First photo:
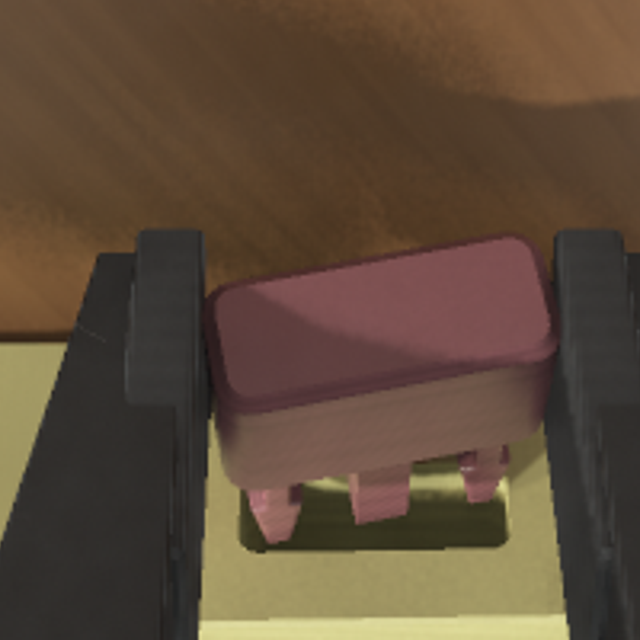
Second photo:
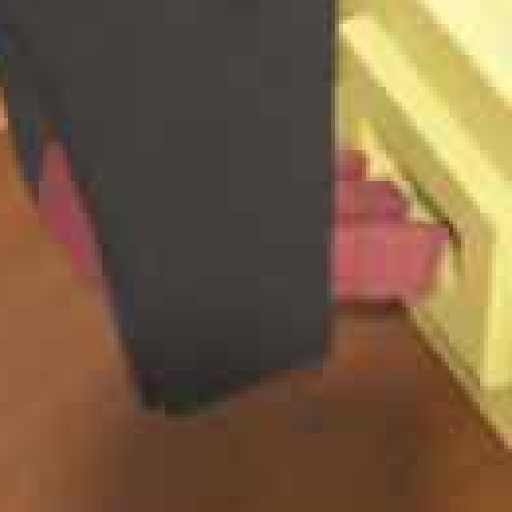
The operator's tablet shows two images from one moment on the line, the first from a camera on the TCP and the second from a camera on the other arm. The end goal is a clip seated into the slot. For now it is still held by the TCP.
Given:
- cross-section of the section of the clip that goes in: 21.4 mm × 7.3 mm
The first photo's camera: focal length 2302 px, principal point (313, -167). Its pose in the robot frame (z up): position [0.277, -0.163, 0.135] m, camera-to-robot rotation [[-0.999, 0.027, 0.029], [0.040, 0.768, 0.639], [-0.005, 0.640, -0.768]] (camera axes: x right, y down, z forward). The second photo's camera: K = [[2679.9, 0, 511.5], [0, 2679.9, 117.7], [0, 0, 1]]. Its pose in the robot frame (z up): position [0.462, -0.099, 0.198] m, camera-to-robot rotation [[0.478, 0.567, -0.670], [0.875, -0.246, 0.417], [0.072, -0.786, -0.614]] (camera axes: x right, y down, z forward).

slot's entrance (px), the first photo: (373, 506)
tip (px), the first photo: (372, 479)
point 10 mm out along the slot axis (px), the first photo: (370, 435)
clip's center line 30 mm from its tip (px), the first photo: (380, 338)
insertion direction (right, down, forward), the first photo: [0.04, 0.77, 0.64]
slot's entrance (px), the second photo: (408, 203)
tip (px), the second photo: (397, 220)
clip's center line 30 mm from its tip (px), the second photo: (126, 229)
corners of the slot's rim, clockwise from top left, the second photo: (361, 108), (462, 238), (457, 301), (358, 170)
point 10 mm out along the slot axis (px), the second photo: (319, 229)
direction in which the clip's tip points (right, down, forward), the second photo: [0.84, -0.01, 0.54]
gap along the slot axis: 1.2 mm
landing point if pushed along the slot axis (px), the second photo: (408, 217)
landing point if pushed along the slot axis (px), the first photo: (372, 487)
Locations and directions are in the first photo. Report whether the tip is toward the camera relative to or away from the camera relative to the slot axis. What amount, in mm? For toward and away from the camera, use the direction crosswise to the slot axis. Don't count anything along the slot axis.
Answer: away, 1.9 mm
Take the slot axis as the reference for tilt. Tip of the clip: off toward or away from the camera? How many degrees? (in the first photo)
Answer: Away, 15°
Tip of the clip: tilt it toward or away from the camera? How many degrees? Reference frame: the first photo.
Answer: Toward, 15°
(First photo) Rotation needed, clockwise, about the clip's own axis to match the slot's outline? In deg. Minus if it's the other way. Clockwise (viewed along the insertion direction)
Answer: 11
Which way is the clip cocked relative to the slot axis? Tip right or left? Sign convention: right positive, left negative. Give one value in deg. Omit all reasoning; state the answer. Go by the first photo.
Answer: -2
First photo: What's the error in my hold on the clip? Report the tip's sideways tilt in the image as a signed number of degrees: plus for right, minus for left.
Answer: -2°
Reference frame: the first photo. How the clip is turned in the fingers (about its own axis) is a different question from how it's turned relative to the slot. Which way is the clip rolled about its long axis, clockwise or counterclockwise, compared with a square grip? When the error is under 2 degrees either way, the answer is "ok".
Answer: counterclockwise
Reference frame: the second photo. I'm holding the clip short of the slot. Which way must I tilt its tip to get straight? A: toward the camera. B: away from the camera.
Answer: A
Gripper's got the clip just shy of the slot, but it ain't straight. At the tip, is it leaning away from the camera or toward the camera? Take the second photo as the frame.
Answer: Away
